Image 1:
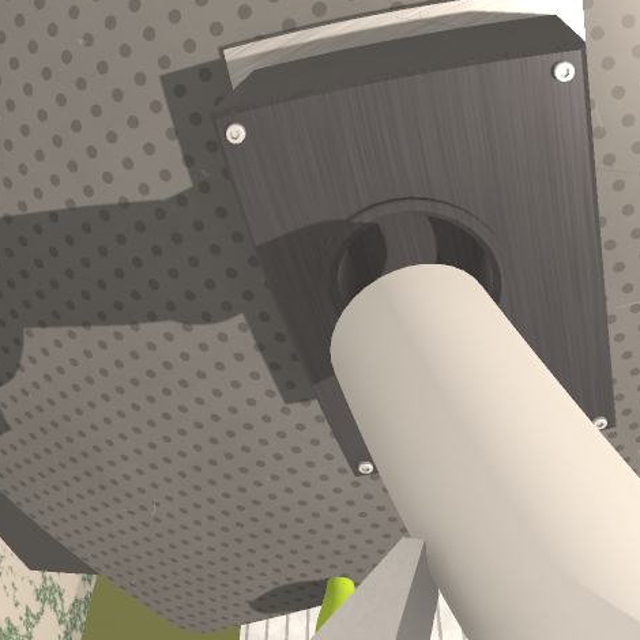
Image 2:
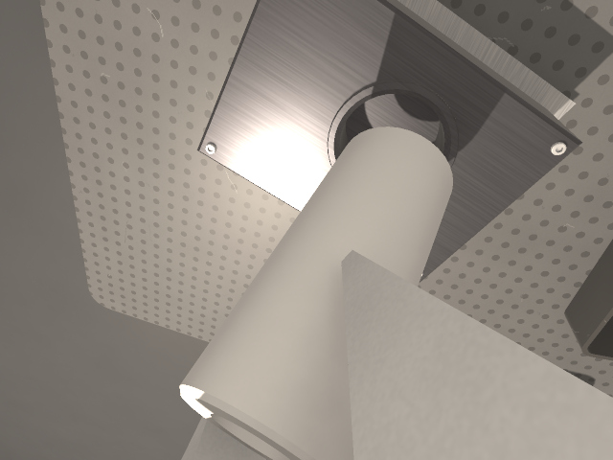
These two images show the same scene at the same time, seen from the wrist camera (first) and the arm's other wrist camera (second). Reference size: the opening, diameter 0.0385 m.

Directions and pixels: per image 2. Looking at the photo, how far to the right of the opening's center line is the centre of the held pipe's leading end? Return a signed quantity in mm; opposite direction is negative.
+1.4

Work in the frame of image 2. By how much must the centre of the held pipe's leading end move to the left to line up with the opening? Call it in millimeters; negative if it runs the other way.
+1.4

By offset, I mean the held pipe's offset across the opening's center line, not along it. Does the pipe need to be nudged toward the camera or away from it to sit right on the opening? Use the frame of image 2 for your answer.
Toward it

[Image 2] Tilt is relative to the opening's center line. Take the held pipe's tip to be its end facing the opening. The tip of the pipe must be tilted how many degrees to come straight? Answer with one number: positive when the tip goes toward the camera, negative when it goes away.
-12°

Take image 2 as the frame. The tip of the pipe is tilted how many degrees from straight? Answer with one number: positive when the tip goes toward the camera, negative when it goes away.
+12°

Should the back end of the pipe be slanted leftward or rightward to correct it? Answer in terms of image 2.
It should be slanted rightward.

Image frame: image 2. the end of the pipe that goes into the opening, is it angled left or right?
right
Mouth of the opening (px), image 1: (415, 289)
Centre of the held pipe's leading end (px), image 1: (413, 338)
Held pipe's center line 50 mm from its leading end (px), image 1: (527, 518)
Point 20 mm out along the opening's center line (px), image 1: (414, 340)
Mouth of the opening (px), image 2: (390, 148)
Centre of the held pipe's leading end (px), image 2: (393, 177)
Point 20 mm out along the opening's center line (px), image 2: (389, 172)
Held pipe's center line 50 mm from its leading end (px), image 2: (330, 298)
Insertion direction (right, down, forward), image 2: [0.20, -0.57, 0.80]
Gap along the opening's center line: 21.4 mm
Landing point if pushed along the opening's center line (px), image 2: (394, 151)
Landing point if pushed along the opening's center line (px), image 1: (414, 283)
